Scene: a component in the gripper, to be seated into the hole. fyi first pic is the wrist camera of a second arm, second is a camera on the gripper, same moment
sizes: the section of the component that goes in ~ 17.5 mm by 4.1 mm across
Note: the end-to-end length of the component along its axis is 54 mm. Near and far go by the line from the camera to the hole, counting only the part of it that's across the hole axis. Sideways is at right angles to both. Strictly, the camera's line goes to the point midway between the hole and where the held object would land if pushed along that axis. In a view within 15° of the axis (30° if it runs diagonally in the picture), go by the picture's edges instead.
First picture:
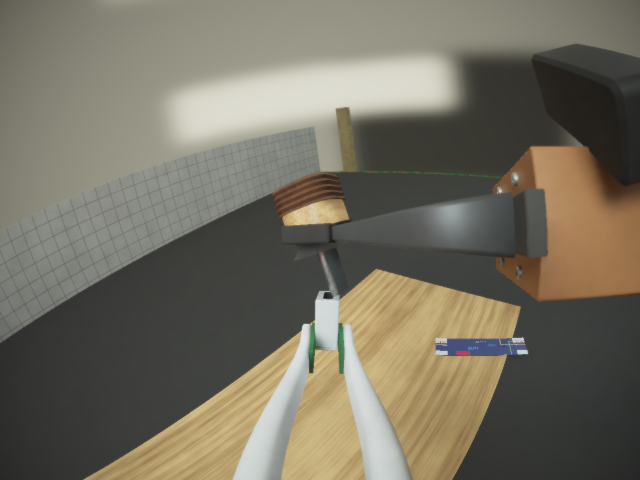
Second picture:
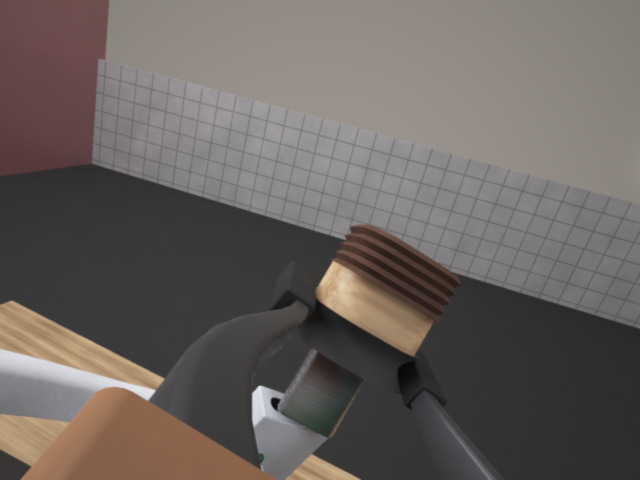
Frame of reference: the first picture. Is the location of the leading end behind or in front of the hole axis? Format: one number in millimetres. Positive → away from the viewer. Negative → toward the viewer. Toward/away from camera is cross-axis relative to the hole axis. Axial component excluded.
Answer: -0.5

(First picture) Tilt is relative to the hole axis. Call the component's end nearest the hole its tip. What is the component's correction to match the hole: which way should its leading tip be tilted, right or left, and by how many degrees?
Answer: Left, 20 degrees

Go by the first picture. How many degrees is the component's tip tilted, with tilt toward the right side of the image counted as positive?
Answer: 20°

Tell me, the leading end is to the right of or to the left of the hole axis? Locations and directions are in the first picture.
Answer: right

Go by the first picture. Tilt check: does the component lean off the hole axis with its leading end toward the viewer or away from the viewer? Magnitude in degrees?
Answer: toward, 1°

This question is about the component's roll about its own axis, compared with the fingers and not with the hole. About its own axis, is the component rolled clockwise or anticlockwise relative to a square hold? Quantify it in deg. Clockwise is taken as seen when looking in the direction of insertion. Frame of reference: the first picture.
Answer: clockwise, 1°

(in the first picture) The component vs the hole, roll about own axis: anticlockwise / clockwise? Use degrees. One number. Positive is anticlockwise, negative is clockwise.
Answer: -21

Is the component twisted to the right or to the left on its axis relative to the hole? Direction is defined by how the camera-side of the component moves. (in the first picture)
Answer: left
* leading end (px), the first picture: (340, 291)
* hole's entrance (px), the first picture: (328, 295)
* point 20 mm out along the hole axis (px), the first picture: (329, 254)
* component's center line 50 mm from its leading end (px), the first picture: (307, 192)
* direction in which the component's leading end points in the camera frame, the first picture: [0.32, 0.95, -0.02]
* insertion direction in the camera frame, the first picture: [-0.02, 1.00, 0.01]
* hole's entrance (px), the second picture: (295, 410)
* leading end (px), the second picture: (304, 423)
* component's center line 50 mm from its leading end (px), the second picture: (396, 263)
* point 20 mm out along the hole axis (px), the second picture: (340, 364)
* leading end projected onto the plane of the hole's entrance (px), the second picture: (298, 428)
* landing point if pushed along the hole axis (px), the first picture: (340, 295)

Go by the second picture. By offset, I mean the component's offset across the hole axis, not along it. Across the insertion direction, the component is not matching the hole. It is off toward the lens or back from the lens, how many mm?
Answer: Toward the lens, 4.3 mm.

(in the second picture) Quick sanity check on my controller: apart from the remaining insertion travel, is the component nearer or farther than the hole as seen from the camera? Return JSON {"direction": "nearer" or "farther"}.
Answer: {"direction": "nearer"}

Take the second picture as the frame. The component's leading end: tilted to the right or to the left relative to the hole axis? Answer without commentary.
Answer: right
